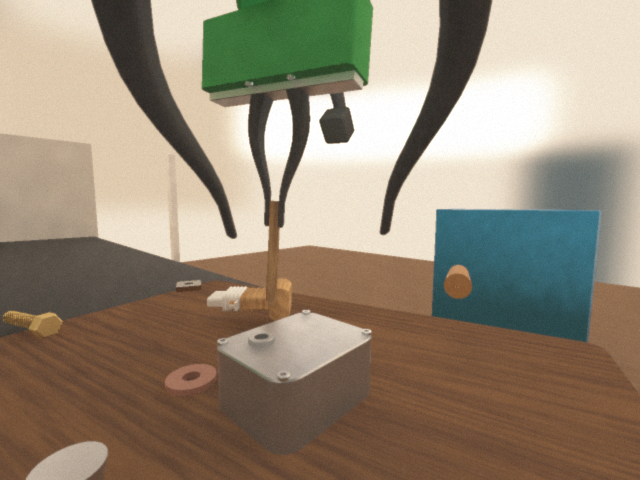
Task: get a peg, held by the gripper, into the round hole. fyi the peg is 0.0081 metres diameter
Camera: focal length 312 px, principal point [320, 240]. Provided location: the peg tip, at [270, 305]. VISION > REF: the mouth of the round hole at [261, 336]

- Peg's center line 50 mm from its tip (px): [273, 239]
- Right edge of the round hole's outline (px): [268, 335]
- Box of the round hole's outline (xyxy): [254, 333, 268, 339]
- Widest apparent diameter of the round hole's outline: 15 px
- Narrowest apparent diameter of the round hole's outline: 6 px
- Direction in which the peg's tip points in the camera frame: [-0.06, 0.99, 0.09]
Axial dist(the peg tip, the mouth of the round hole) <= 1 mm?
Yes
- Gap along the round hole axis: 0 mm
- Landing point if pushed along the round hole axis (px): [270, 305]
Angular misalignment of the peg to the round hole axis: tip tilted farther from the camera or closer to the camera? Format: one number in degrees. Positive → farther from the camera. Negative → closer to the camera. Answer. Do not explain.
-1
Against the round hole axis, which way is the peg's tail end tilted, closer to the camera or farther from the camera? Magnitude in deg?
Farther, 1°
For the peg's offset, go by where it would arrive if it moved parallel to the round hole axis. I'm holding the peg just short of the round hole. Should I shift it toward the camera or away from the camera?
I should shift it toward the camera.
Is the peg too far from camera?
Yes
